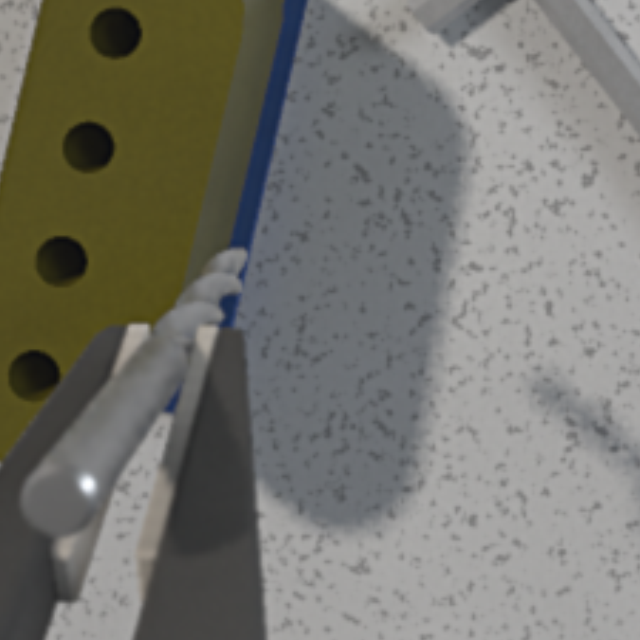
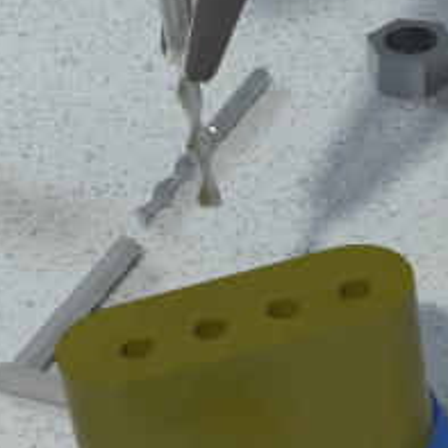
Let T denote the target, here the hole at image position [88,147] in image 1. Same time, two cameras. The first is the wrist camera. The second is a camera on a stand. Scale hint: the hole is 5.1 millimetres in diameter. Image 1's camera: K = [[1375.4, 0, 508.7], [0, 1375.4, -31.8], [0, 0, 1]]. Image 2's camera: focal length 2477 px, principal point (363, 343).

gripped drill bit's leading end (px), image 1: (231, 266)
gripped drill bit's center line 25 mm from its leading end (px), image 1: (175, 342)
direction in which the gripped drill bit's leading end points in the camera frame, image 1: [-0.04, -0.01, 1.00]
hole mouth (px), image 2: (210, 328)
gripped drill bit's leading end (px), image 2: (209, 204)
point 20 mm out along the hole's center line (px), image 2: (189, 222)
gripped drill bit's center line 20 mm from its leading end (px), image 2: (189, 96)
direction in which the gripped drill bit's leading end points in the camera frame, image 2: [0.11, 0.78, 0.62]
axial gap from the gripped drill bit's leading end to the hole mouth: 10.2 mm
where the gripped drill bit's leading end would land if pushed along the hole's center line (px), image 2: (219, 256)
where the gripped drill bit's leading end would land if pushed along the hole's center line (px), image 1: (248, 243)
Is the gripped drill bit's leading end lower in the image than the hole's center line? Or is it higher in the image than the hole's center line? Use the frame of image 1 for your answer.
lower
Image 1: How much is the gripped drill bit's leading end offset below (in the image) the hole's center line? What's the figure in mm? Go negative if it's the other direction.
9.5
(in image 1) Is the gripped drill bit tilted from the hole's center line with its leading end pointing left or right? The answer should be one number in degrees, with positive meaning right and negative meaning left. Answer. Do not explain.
0.0
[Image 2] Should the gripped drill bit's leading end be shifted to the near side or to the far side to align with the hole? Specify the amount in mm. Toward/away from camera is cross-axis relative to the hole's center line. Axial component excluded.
17.9 mm to the near side
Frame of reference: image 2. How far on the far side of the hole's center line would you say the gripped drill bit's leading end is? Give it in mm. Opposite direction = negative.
17.9
